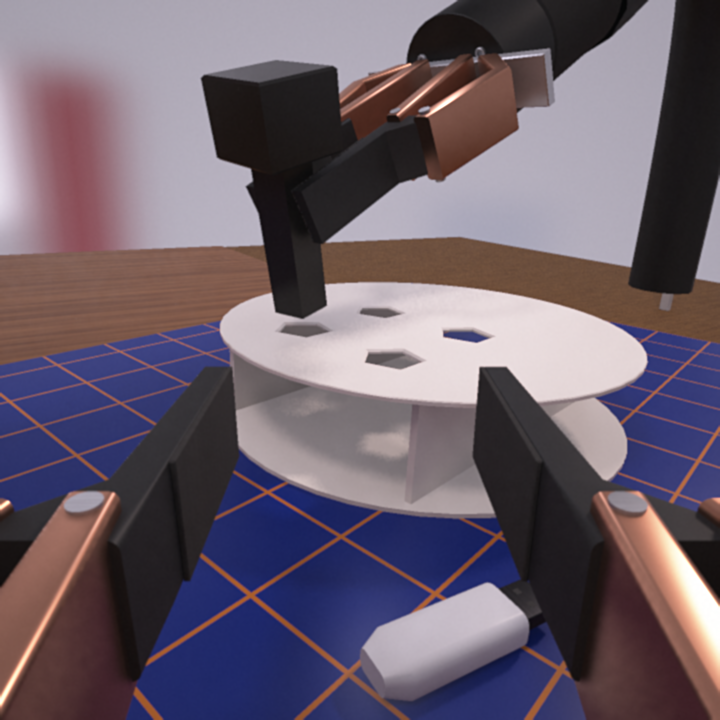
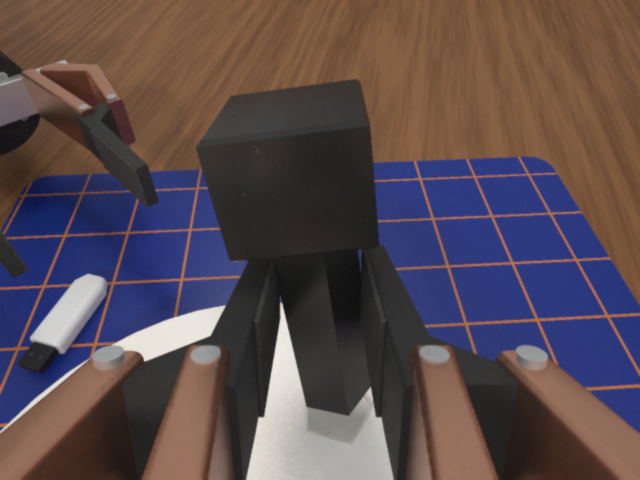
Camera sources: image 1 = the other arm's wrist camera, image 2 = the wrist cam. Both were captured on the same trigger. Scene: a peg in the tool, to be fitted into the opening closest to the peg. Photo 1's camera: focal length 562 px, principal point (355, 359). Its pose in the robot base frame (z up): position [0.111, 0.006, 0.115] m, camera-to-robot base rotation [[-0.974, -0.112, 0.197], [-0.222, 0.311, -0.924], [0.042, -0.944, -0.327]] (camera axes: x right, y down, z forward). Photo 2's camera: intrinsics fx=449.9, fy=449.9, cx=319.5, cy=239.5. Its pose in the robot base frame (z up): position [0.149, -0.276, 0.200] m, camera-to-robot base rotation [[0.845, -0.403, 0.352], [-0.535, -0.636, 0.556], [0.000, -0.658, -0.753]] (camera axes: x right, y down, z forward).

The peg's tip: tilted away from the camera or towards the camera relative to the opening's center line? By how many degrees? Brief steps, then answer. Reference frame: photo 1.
If it were straight, the peg would be seen about 76° from end-on
It's seen about 60° from end-on
Its rear end leans 76 - 60 = 16° towards the camera, so its tip points away from the camera
So: 16° away
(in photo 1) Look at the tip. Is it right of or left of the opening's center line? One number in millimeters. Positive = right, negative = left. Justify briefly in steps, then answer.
Tip at (301, 306), opening at (303, 328)
Gap along the axis ≈ 10.3 mm
Pushed straight in, it lands at (300, 329)
Its miss has a component of 2.6 px left
Scale that way ≈ 2.22 px/mm
Offset = 2.6 / 2.22 = 1.2 mm
So: -1.2
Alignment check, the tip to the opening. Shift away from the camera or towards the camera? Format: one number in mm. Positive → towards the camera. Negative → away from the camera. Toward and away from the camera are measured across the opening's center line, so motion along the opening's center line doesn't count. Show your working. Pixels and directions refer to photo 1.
Photo 1: tip at (301, 306), opening at (303, 328)
Photo 2: tip at (336, 389), opening at (336, 405)
Let g be the gap along the axis, d the offset away from photo 1's camera, and s the offset to the right in photo 1
s ≈ -1.2 mm
In photo 1 it looks 9.6 mm out along the axis: 0.96 g + 0.28 d = 9.6
In photo 2 it looks -0.3 mm across the axis (right is positive): 0.83 d - 0.56 s = -0.3
Solving: g = 10.3 mm, d = -1.2 mm
So: -1.2
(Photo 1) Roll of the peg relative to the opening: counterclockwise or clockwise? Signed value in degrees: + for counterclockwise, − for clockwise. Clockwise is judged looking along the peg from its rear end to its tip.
-2
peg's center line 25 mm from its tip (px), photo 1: (293, 255)
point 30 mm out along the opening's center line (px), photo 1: (304, 262)
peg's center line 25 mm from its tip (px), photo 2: (327, 335)
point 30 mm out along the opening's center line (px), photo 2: (339, 367)
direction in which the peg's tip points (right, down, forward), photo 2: [0.13, 0.83, 0.53]
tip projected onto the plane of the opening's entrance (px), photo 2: (336, 401)
